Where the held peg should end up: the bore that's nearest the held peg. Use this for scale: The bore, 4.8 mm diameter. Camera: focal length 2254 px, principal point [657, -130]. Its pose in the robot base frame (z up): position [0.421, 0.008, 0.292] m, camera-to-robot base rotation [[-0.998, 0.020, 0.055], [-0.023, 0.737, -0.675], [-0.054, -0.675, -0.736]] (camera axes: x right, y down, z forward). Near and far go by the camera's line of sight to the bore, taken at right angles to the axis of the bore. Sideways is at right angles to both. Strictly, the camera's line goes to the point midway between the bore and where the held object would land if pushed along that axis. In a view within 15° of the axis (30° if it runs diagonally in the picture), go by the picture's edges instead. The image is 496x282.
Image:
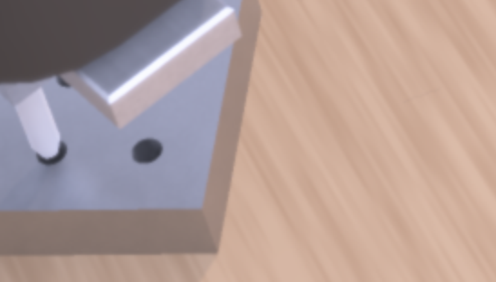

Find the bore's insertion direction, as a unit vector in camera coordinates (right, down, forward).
[0.05, 0.68, 0.74]

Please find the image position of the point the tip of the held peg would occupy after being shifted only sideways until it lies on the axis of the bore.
[49, 146]

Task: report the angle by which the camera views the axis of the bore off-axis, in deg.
39

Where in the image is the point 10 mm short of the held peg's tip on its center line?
[33, 111]

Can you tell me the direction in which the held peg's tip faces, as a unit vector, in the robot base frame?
[0.02, 0.01, -1.00]

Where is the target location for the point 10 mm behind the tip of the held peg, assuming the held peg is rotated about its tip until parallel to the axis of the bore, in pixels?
[32, 111]

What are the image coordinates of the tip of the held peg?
[49, 150]

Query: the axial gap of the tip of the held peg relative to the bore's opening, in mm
1.4

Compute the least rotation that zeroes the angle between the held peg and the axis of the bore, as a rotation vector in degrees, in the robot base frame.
[-1, 1, 0]

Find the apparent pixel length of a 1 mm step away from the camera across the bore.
5.0

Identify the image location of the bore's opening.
[51, 152]

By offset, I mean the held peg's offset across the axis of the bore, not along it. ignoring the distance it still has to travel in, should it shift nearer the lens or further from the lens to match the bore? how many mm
further from the lens, 0.7 mm

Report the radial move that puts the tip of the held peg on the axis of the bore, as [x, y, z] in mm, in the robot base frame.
[0.1, -0.7, 0.0]

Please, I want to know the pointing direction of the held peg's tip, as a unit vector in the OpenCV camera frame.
[0.03, 0.68, 0.73]

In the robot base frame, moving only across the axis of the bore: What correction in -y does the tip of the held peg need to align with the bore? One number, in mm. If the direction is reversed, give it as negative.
0.7
